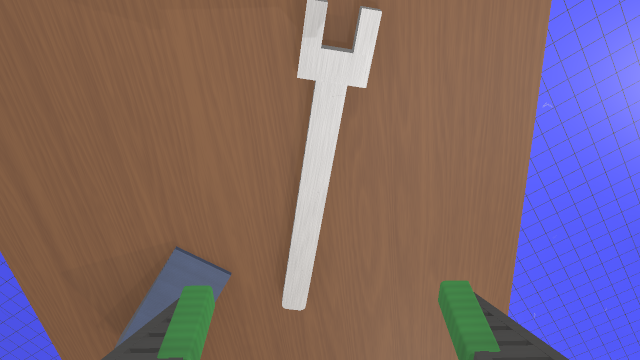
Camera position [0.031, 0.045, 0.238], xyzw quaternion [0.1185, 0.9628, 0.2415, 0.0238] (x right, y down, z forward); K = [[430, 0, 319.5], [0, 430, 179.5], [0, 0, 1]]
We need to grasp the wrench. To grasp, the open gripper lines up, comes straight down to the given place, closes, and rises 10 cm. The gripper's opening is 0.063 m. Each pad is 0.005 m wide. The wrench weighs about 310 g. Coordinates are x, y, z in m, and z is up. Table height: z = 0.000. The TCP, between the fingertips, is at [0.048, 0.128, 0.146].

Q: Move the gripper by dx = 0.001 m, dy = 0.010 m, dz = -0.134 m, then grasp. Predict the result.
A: The fingers miss it, and close on air.

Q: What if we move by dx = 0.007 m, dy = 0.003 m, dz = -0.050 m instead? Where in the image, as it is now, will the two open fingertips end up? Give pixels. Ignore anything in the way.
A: [226, 214] and [389, 211]

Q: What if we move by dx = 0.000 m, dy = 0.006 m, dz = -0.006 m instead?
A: [224, 296] and [435, 291]
